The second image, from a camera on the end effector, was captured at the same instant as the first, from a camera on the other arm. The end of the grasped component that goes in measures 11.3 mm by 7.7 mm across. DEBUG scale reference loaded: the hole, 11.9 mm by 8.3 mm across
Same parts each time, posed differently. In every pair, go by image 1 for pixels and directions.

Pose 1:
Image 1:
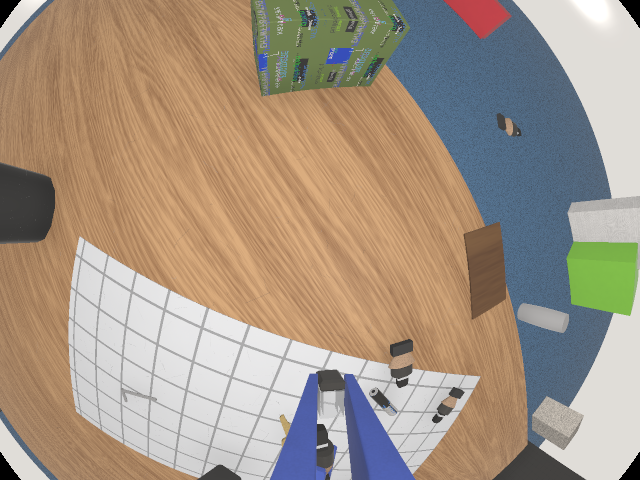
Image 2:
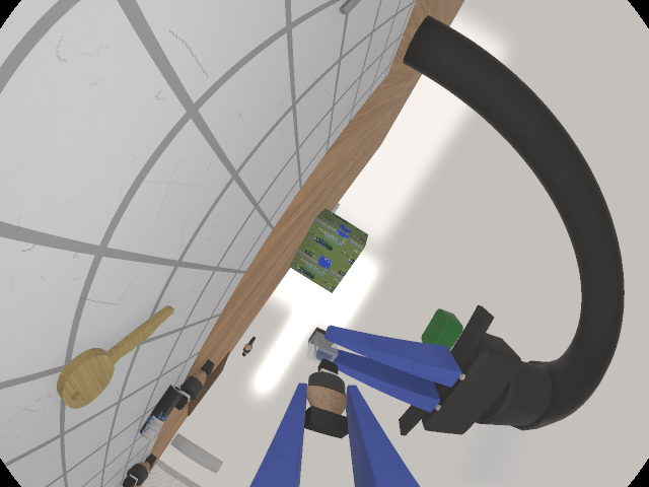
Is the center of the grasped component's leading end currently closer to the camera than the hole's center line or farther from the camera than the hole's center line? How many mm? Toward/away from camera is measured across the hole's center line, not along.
1 mm closer
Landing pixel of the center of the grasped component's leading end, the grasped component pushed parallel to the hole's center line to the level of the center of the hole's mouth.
[320, 411]
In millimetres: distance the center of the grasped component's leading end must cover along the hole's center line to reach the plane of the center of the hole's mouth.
12 mm

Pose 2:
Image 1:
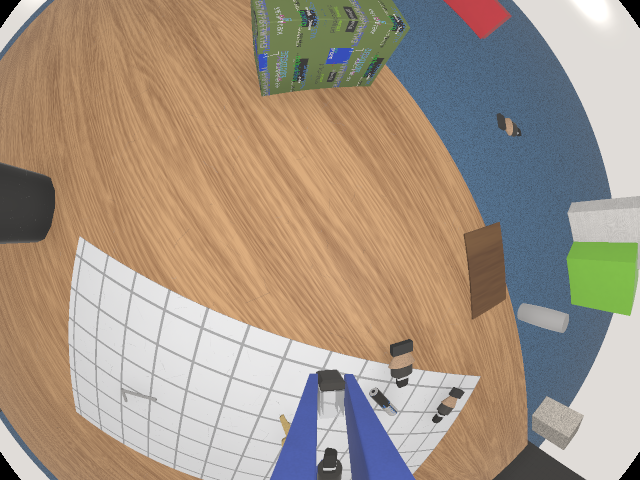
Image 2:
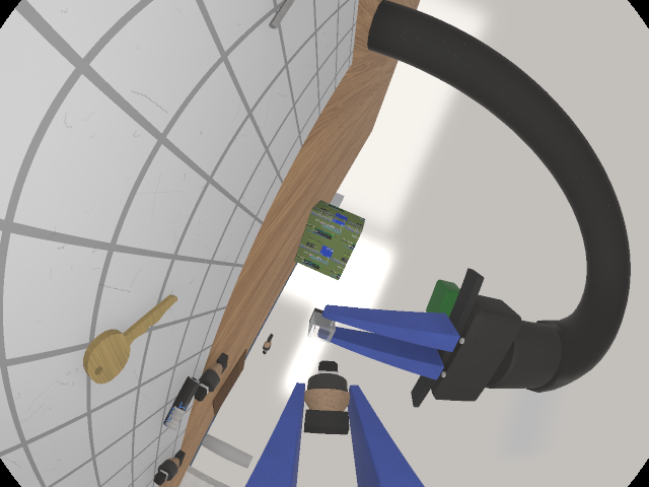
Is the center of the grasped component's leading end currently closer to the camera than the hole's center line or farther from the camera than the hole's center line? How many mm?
5 mm closer
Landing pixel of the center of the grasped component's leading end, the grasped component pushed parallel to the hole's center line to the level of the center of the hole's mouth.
[331, 414]
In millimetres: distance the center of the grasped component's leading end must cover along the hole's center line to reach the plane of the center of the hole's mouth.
30 mm

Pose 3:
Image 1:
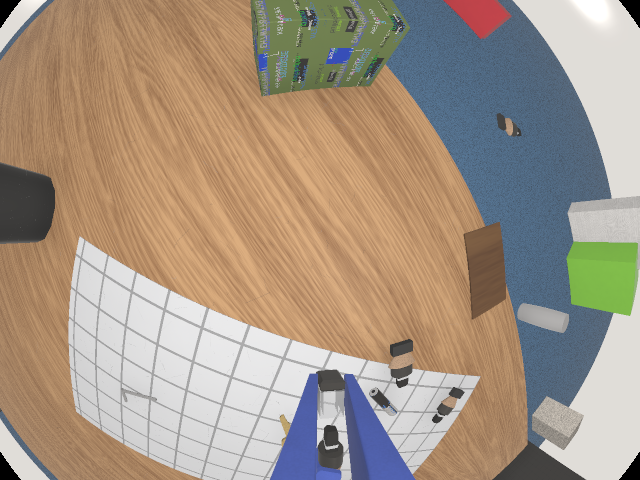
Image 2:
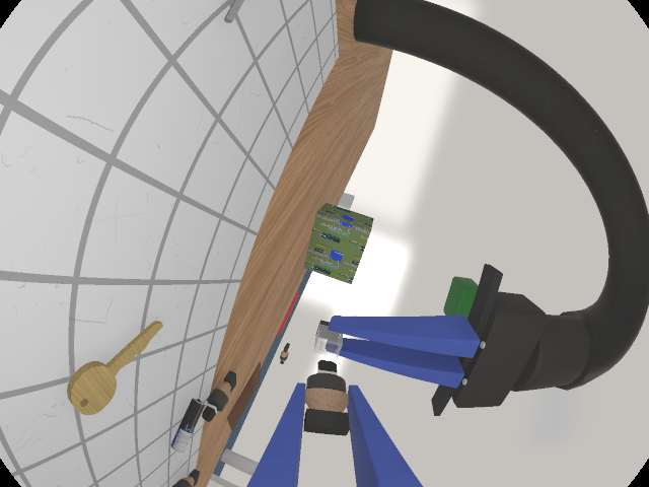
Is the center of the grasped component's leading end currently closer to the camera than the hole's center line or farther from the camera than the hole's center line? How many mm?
1 mm farther
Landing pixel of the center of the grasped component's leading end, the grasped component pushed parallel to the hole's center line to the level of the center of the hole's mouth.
[331, 410]
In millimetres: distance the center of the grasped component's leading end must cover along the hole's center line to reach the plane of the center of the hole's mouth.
14 mm

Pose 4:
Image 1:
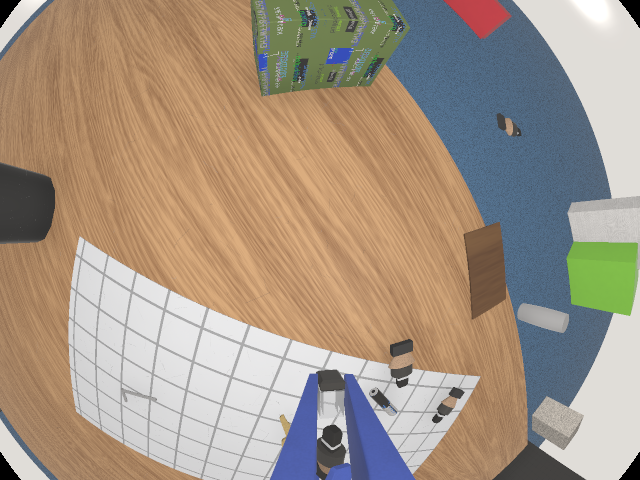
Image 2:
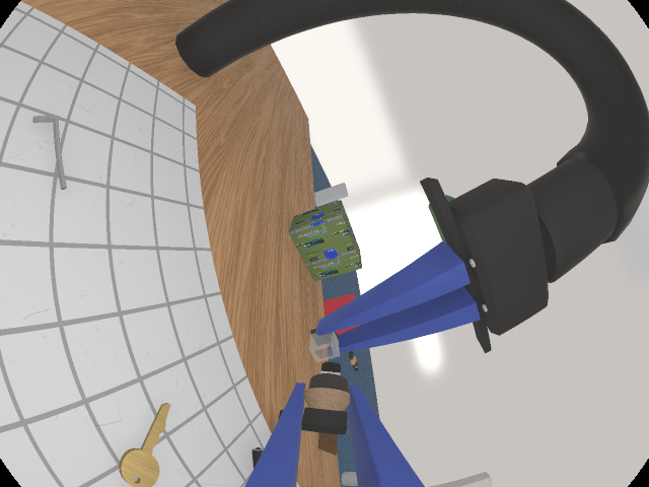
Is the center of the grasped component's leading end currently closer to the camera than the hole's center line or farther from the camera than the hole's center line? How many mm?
3 mm closer
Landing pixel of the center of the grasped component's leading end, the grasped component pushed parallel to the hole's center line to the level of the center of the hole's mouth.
[334, 413]
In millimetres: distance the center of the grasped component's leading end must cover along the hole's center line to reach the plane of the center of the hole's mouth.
11 mm
